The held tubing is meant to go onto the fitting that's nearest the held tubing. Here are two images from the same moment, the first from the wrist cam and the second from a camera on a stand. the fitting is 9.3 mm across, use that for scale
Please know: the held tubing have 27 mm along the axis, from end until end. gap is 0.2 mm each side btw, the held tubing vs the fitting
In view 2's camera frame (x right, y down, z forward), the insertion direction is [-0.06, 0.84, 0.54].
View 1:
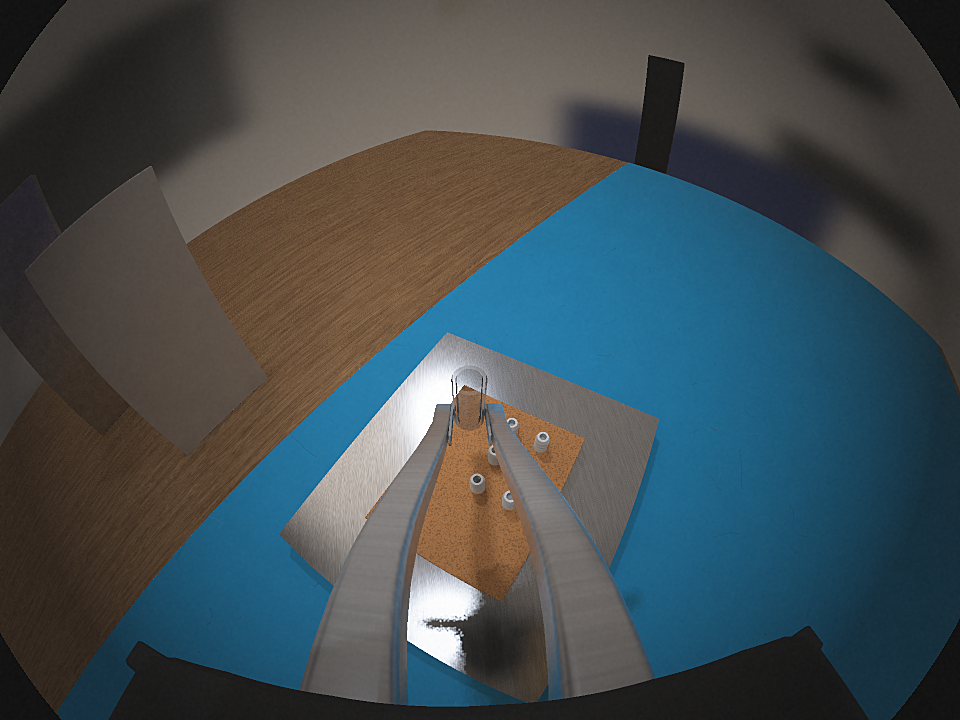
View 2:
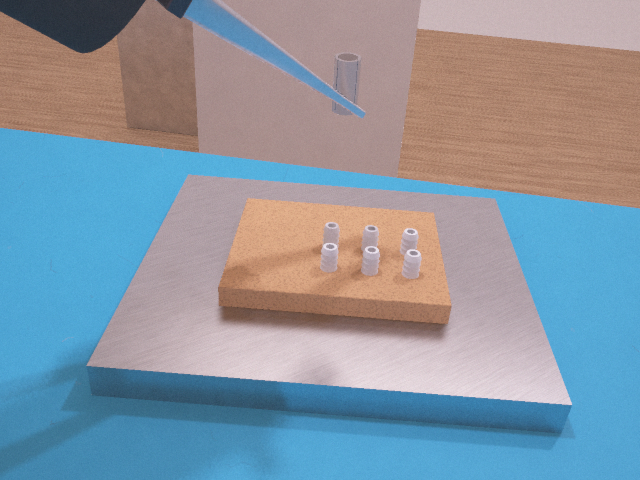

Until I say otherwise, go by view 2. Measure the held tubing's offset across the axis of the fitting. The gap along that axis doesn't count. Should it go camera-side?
Yes.

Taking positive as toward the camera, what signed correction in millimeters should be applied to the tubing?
+1.9 mm

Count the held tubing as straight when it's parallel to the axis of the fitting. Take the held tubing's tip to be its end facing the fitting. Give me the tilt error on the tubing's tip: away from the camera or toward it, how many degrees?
Away from the camera, 4°
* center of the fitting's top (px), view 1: x=477, y=479
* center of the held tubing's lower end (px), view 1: x=469, y=417
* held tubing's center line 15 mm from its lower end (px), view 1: x=469, y=398
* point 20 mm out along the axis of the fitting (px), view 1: x=475, y=465
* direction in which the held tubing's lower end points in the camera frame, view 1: [-0.02, 0.61, 0.79]
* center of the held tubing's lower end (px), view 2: x=344, y=110
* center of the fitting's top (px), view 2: x=332, y=225
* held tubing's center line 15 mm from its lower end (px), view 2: x=346, y=81
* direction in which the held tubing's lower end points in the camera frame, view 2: [-0.05, 0.80, 0.60]
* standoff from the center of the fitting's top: 65.9 mm
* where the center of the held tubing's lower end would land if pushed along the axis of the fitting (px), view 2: x=335, y=223
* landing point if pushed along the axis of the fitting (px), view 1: x=475, y=475
